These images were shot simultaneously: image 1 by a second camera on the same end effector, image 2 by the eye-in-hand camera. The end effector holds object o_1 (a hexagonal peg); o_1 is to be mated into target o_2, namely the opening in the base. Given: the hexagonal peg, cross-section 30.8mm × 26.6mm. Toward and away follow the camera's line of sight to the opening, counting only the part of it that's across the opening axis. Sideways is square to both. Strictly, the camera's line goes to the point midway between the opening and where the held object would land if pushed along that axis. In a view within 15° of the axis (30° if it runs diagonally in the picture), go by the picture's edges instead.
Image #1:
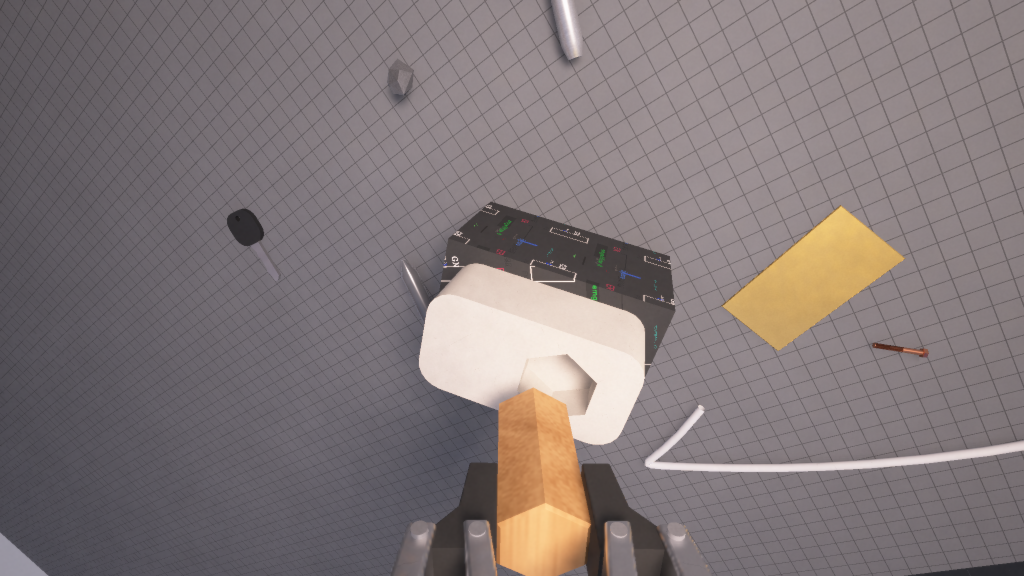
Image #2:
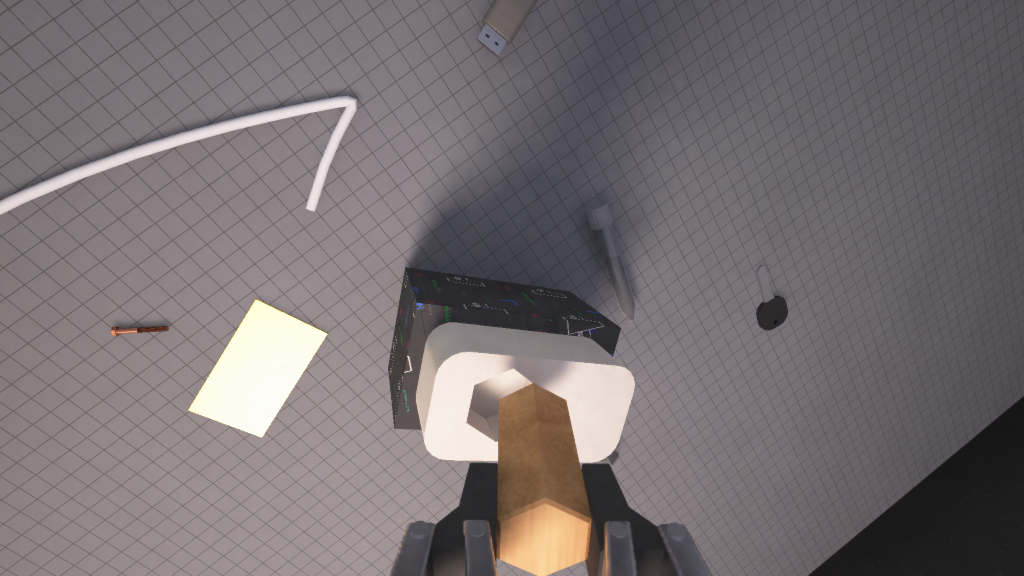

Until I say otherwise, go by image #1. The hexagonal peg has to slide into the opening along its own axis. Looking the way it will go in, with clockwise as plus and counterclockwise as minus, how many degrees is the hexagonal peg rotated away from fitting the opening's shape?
-13°
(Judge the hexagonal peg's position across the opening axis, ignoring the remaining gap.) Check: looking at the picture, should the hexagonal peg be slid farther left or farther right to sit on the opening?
Farther right
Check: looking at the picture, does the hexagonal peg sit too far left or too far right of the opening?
Too far left
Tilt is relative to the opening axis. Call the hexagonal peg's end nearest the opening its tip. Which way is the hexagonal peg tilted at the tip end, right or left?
Left
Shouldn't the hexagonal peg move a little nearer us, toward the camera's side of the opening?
Yes
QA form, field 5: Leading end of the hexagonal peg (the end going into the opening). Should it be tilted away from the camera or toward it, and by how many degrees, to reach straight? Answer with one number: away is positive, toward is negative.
-8°
